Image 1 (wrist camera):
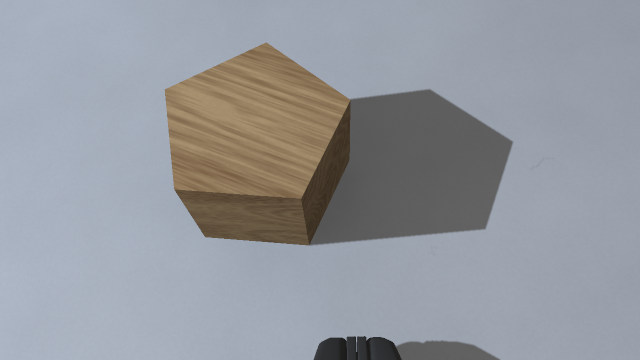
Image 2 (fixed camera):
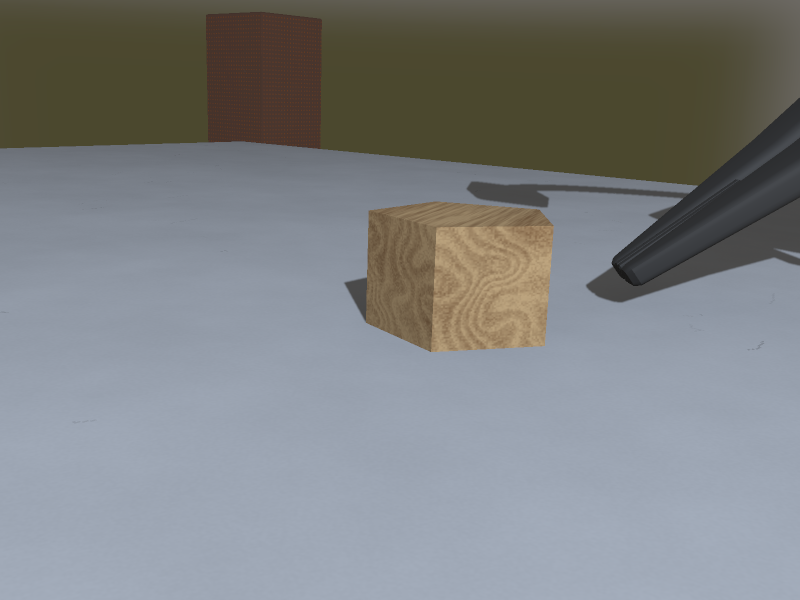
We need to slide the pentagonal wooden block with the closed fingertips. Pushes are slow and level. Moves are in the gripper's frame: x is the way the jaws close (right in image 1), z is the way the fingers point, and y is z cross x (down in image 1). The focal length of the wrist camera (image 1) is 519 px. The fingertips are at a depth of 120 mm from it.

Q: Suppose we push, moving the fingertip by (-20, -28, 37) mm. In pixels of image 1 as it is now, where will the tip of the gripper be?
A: (279, 171)

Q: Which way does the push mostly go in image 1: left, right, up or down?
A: up

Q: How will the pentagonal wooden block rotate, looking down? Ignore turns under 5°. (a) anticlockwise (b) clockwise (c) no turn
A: a
